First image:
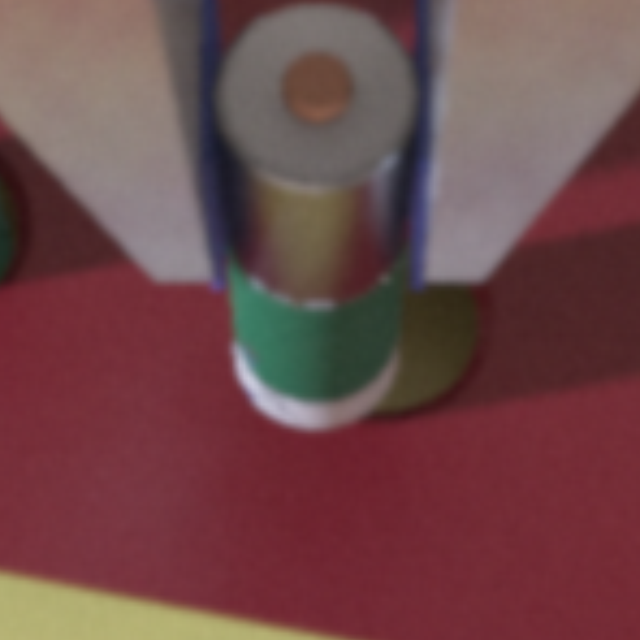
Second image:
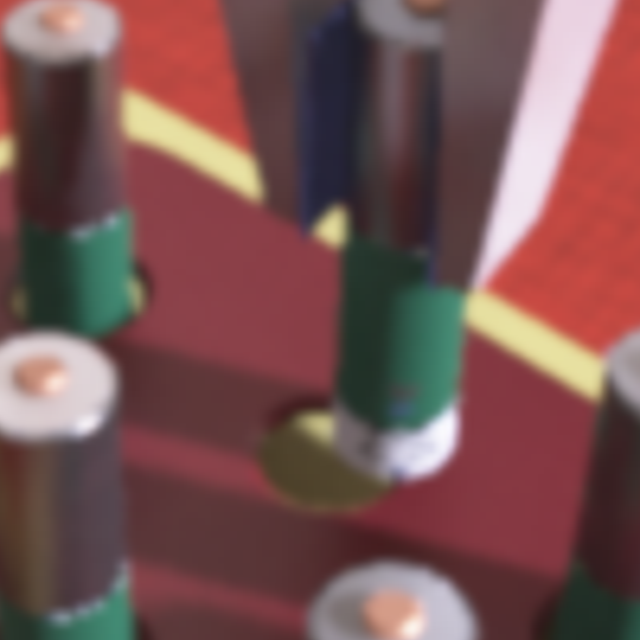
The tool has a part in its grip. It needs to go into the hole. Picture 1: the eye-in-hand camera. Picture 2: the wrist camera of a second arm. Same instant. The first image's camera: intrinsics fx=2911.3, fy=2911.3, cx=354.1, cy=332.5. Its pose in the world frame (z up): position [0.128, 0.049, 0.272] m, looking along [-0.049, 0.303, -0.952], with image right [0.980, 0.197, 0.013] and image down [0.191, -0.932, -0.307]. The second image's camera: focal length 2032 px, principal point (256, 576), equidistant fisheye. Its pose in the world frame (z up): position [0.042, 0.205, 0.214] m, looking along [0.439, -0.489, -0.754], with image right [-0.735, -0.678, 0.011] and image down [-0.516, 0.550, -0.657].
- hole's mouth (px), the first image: (386, 316)
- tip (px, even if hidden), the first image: (317, 352)
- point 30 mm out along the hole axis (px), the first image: (398, 150)
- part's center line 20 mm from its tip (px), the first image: (317, 250)
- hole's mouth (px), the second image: (327, 451)
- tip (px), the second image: (391, 436)
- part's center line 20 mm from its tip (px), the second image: (405, 259)
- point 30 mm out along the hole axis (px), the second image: (341, 177)
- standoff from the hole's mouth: 0.2 cm
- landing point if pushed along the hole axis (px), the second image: (390, 450)
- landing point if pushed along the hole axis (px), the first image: (317, 359)
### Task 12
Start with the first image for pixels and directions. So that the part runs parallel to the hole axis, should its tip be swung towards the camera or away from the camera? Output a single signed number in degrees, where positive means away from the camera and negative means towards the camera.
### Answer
0
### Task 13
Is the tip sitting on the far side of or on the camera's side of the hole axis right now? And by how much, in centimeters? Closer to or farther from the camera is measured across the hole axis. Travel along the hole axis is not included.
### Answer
camera's side, 0.3 cm
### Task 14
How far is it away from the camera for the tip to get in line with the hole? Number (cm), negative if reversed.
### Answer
0.3
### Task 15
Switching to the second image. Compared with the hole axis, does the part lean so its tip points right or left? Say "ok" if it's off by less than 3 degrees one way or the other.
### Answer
ok
